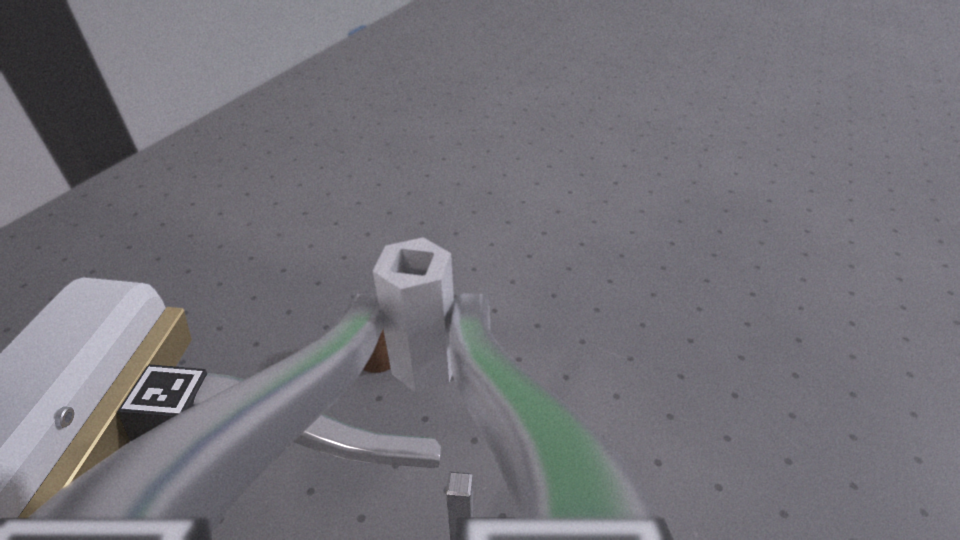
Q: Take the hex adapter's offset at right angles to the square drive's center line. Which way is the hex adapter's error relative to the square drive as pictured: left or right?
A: Left
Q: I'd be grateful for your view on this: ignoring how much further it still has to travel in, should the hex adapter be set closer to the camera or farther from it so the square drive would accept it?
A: closer
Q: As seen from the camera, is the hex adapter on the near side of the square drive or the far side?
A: far
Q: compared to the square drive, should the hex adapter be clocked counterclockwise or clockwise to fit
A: counterclockwise
